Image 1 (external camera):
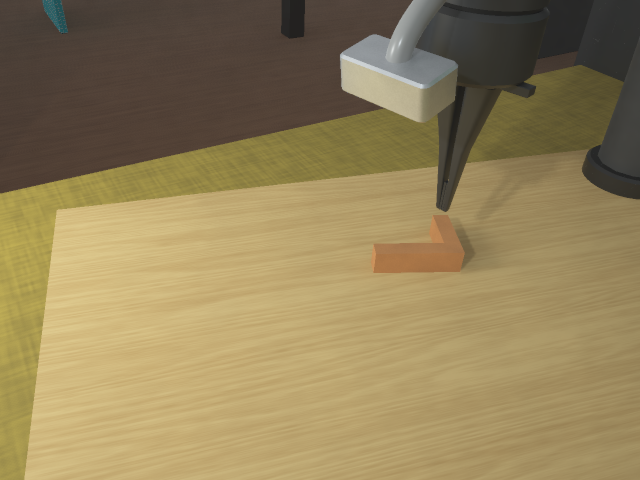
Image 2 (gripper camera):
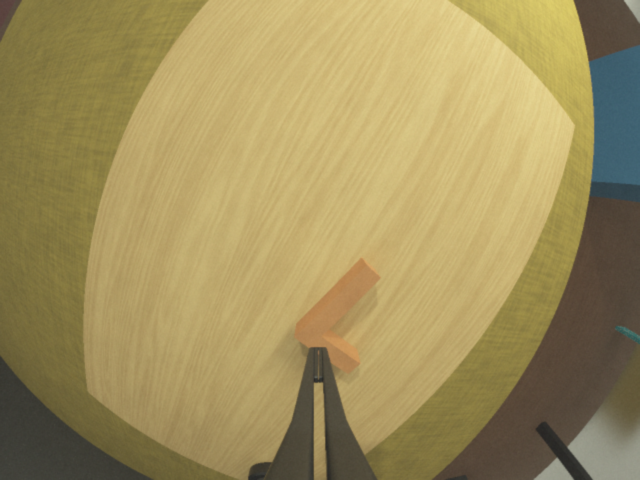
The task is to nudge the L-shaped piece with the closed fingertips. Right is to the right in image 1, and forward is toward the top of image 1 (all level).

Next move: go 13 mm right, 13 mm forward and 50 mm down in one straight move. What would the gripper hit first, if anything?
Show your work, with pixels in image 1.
Path of the gripper's tip: [442, 209] to [444, 250]
Height above the table: 65 mm to 15 mm
After 49 mm, a finger hits the L-shaped piece at [442, 246].
Answer: The L-shaped piece
